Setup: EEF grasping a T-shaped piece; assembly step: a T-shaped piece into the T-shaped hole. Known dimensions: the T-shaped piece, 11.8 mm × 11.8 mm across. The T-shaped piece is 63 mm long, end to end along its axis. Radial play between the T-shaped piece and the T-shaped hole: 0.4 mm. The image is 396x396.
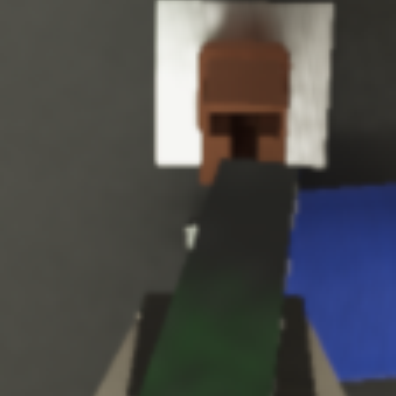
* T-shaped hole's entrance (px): (244, 146)
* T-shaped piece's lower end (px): (258, 196)
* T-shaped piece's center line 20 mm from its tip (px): (244, 261)
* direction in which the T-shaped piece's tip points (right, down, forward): [0.08, -0.28, 0.96]
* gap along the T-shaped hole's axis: 21.7 mm

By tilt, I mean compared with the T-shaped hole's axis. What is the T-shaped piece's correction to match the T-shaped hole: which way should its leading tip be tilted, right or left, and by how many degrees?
Left, 6 degrees

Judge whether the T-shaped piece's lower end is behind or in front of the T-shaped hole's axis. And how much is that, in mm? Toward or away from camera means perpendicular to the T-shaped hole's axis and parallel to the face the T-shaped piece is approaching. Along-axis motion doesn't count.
0.9 mm in front
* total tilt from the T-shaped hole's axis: 6 degrees
